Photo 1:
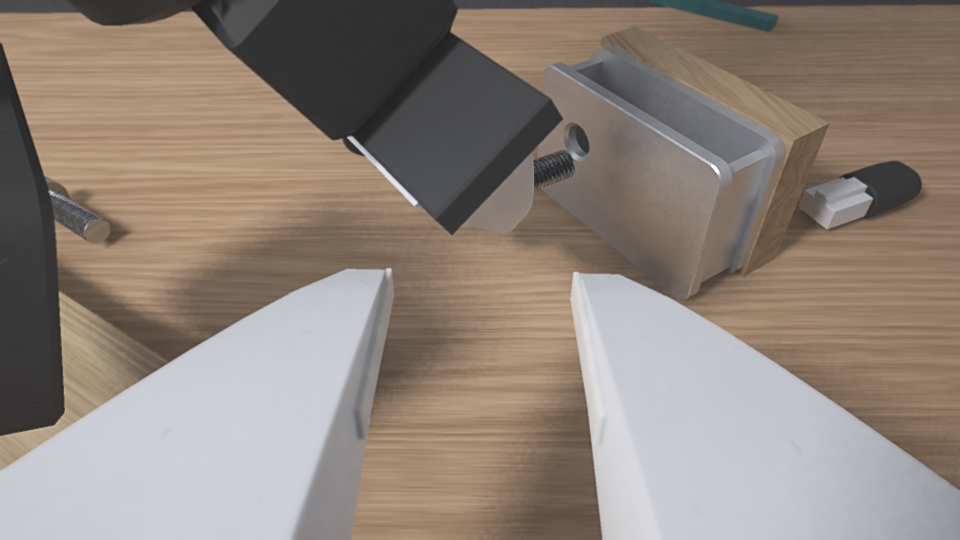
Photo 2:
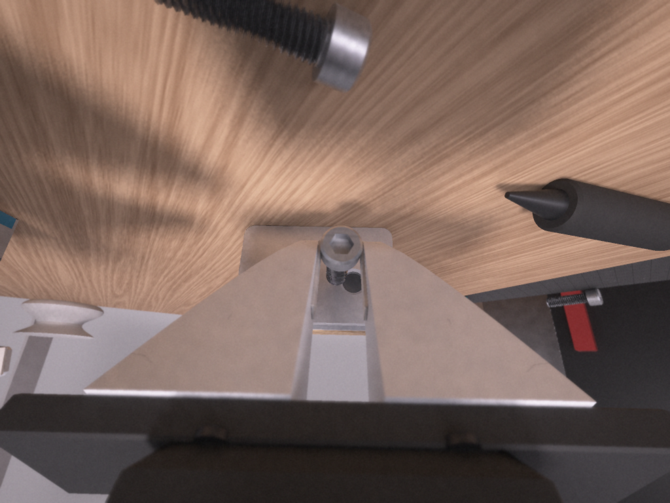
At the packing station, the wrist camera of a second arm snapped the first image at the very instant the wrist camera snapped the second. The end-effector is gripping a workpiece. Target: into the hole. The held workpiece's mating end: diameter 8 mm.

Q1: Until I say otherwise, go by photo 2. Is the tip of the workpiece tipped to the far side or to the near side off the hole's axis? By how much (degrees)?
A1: 0°
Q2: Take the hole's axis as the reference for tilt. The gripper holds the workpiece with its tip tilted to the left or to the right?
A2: The tip is tilted to the left.
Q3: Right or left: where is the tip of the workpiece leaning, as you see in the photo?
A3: left
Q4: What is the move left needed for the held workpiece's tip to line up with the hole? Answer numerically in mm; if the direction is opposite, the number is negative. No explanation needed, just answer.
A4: -7
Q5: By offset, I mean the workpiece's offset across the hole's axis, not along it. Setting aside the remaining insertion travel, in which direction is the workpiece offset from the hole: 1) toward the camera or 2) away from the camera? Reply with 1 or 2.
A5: 1
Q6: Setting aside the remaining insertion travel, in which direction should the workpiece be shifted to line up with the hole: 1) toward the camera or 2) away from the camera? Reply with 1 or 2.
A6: 2
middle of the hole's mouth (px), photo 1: (576,142)
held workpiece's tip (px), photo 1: (566,163)
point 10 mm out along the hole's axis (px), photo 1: (548,153)
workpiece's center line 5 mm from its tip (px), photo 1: (551,168)
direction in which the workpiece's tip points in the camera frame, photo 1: [0.86, -0.37, 0.35]
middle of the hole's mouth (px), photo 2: (353,281)
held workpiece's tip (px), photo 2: (336,276)
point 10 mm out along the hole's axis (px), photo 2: (354,274)
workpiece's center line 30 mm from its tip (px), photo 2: (340,247)
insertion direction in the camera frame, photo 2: [0.00, 0.37, 0.93]
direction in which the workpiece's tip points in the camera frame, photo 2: [-0.05, 0.36, 0.93]
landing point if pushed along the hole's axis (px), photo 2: (336,282)
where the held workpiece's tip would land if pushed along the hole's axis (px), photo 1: (592,152)
